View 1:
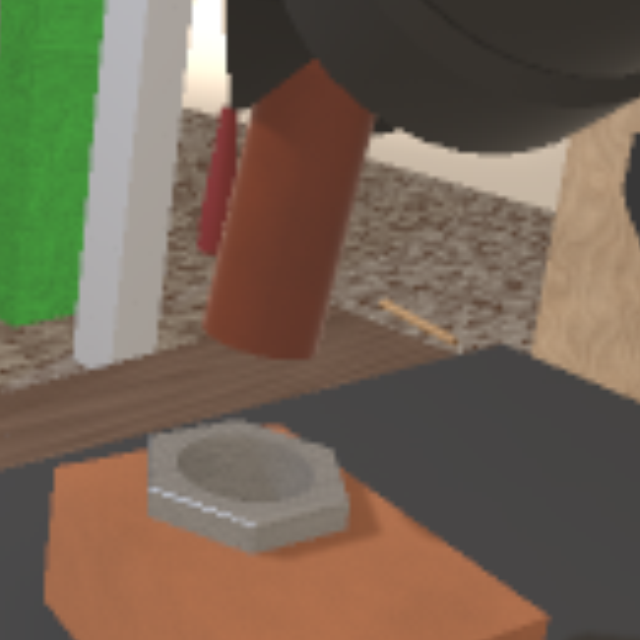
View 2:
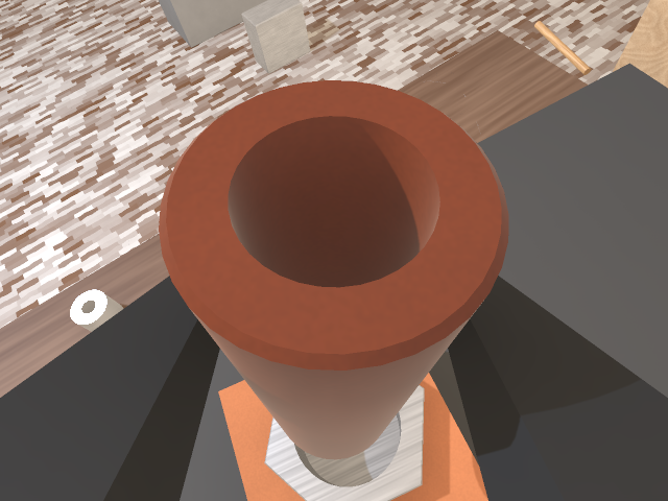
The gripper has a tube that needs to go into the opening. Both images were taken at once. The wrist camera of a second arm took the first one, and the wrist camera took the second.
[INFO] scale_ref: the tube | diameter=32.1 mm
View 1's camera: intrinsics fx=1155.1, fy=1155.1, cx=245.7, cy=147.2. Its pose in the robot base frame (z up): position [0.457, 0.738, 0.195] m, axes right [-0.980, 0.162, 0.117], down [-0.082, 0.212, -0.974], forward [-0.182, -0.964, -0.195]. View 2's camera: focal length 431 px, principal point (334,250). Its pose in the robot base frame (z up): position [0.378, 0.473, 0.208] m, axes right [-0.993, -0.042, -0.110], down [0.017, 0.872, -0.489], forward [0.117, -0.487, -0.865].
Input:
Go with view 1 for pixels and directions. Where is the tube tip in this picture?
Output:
(259,335)
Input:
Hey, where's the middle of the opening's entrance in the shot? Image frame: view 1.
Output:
(246,467)
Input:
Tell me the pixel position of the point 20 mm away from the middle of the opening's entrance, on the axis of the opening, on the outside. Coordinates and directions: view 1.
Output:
(254,399)
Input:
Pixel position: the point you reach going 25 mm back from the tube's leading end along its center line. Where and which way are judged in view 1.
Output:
(281,248)
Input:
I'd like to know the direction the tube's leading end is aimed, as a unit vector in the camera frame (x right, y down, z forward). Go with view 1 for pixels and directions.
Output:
[-0.22, 0.96, 0.17]
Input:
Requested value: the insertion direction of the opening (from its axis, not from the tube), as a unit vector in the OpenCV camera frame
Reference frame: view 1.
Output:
[-0.12, 0.97, 0.19]
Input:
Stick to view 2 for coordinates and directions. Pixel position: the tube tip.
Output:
(333,395)
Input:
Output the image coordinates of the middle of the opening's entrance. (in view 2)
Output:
(345,424)
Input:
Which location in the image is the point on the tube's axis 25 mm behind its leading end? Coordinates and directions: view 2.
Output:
(333,372)
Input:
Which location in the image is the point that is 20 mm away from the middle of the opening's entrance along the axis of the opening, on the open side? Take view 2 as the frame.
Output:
(340,415)
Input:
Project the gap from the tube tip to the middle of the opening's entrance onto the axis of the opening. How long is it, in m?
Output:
0.037 m
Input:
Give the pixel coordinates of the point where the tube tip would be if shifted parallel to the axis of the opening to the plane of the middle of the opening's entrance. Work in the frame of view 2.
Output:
(345,416)
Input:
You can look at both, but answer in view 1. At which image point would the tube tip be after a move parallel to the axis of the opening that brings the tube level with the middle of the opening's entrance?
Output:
(243,462)
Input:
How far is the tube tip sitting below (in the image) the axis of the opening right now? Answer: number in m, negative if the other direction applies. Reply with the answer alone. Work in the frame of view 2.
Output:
-0.003
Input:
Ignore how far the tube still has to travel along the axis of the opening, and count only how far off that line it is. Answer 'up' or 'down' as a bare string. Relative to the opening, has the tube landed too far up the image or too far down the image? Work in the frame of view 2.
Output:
up
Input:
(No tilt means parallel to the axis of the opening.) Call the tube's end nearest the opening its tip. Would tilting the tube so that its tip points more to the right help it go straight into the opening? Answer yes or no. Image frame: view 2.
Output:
yes
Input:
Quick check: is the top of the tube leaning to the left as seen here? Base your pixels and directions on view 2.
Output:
No.
